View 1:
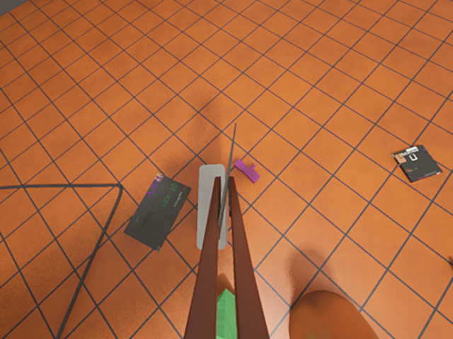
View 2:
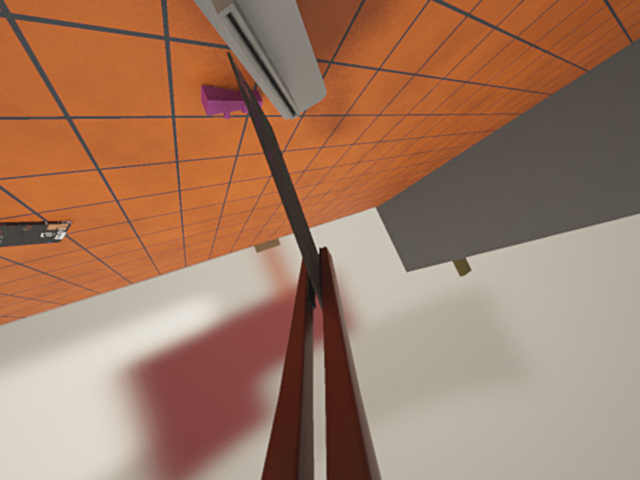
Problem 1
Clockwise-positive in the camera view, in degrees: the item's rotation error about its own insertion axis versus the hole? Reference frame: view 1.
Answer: 10°

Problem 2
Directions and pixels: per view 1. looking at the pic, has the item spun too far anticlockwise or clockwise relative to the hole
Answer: clockwise

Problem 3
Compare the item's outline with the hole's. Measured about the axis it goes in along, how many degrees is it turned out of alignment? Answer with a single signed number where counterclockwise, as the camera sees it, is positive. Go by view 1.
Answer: -10 degrees

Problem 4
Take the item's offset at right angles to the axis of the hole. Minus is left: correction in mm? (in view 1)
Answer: -9 mm

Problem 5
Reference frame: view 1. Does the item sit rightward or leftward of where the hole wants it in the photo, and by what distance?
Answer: Rightward, 9 mm

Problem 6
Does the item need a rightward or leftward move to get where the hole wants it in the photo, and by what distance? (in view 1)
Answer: Leftward, 9 mm

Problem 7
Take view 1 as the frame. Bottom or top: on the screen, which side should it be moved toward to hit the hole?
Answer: top

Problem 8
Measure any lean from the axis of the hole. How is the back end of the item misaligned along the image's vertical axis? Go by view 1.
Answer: Tilted up

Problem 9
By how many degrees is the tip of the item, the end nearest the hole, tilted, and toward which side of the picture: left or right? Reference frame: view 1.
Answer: 6° to the left

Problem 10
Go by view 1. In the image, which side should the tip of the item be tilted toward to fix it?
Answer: Right

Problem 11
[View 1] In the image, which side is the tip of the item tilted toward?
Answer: Left

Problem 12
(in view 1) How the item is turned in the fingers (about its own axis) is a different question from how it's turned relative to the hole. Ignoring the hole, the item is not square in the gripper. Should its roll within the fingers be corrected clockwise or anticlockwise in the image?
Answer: Anticlockwise

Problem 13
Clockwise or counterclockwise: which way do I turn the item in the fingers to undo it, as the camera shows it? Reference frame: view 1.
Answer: counterclockwise

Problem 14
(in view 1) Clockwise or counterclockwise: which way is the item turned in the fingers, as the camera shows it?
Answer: clockwise
